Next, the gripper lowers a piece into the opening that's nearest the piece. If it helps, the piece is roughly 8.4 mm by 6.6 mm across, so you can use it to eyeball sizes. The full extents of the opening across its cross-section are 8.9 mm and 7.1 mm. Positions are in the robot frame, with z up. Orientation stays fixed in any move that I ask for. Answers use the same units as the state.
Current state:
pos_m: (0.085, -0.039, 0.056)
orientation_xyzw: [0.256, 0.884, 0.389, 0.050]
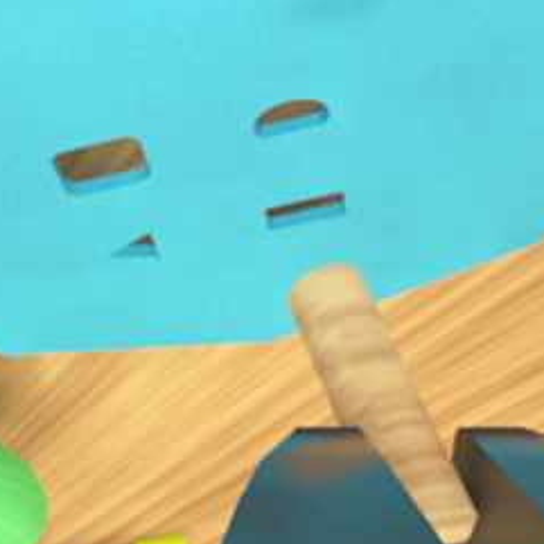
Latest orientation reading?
[0.256, 0.884, 0.389, 0.050]
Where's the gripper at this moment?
(0.085, -0.039, 0.056)
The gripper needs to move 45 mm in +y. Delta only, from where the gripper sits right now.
(0.000, 0.045, 0.000)
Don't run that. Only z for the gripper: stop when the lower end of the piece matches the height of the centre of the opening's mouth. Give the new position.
(0.085, -0.039, 0.030)
